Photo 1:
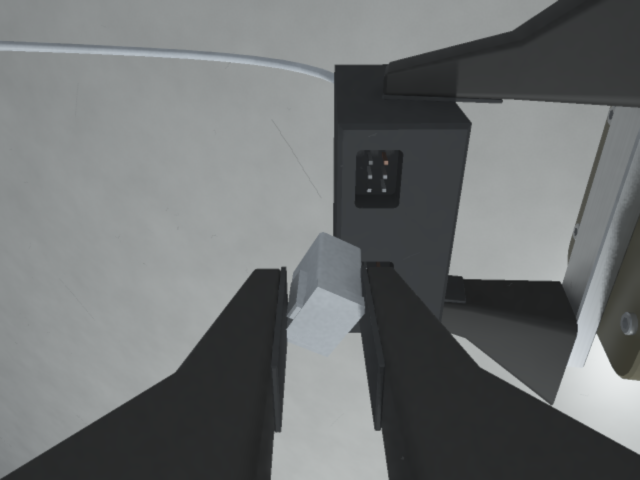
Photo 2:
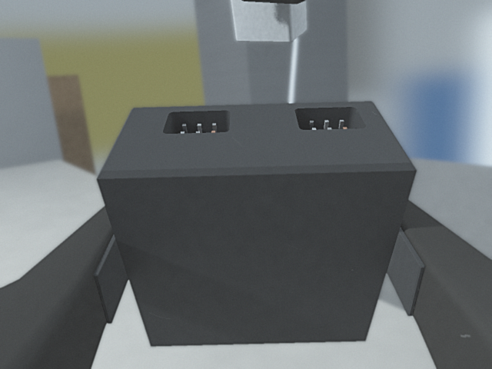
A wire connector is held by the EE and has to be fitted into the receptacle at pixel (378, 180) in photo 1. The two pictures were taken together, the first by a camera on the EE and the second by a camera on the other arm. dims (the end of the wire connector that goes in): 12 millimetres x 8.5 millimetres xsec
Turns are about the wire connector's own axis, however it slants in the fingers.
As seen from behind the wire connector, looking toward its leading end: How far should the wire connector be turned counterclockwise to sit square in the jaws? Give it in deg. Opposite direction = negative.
28

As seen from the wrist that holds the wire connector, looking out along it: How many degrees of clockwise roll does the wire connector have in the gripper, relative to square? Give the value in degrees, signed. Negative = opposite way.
28

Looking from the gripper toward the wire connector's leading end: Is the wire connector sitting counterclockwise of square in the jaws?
no
